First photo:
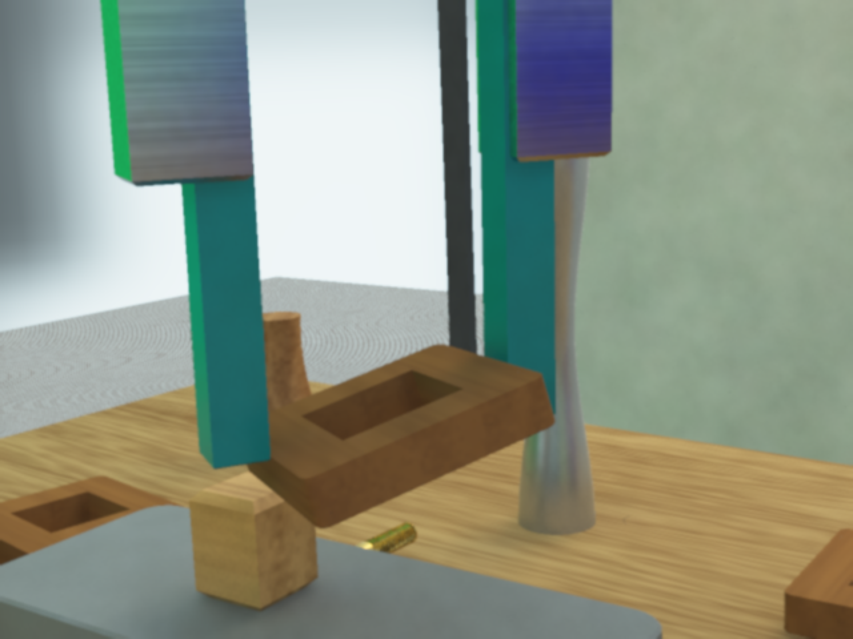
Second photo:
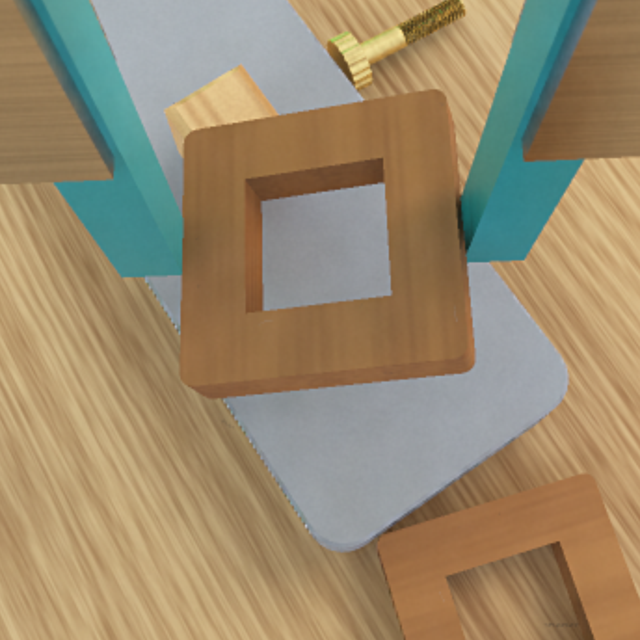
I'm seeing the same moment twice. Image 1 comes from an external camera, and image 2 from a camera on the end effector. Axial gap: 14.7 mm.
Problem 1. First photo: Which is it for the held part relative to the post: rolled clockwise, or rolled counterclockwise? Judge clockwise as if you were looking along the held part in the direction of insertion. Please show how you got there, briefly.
Across its lower end, its midline runs from (280, 498) to (500, 401)
Matched to the post, that would run from (318, 506) to (458, 397)
So it's rolled about 32° clockwise
Answer: Clockwise

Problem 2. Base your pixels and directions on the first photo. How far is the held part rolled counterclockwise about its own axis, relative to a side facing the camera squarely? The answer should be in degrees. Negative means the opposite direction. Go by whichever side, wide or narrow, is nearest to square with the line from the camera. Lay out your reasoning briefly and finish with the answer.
Across its lower end, its midline runs from (280, 498) to (500, 401)
Square to the camera, that would run from (274, 487) to (512, 409)
So it's rolled about 17° counterclockwise
Answer: 17

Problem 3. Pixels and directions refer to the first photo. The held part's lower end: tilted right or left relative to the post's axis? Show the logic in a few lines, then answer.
Lower end at (394, 448)
10 mm back along its center line: (379, 400)
If it were straight, that would be at (392, 398)
The difference has a component of 13.2 px left
At about 5.2 px/mm, that's 13.2 / 5.2 = 2.5 mm
Its tail end leans asin(2.5 / 10) = 14° that way, so its lower end points right
Answer: Right

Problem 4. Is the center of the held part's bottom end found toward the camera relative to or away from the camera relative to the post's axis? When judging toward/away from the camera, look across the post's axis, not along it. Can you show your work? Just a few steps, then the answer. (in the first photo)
The first photo: lower end at (394, 448), post at (250, 485)
The second photo: lower end at (329, 254), post at (226, 116)
Let g be the gap along the axis, d the offset away from the first photo's camera, and s the offset to the right in the first photo
s ≈ 29.5 mm
In the first photo it looks 4.8 mm out along the axis: 0.95 g + 0.31 d - 0.02 s = 4.8
In the second photo it looks -27.6 mm out along the axis: 0.46 g + 0.78 d - 0.43 s = -27.6
Solving: g = 14.8 mm, d = -27.8 mm
Answer: Toward

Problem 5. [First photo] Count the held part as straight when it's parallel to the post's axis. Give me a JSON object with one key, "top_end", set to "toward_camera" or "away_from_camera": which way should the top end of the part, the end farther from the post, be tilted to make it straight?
{"top_end": "away_from_camera"}

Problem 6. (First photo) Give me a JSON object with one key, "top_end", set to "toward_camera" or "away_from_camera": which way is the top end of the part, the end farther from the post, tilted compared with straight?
{"top_end": "toward_camera"}
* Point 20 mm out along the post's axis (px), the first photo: (244, 395)
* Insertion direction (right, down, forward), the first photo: [0.04, 0.98, 0.18]
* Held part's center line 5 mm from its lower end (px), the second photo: (321, 244)
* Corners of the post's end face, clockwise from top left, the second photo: (175, 107), (237, 70), (276, 124), (214, 163)
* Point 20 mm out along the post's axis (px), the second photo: (214, 66)
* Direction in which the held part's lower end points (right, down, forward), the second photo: [0.27, 0.34, 0.90]
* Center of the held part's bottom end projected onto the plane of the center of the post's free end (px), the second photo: (329, 280)
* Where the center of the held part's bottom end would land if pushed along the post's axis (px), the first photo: (397, 520)

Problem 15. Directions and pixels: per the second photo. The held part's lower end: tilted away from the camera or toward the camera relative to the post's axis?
Toward

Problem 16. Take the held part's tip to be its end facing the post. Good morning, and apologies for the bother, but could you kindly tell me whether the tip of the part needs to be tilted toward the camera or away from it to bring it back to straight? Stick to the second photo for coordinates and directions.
Away
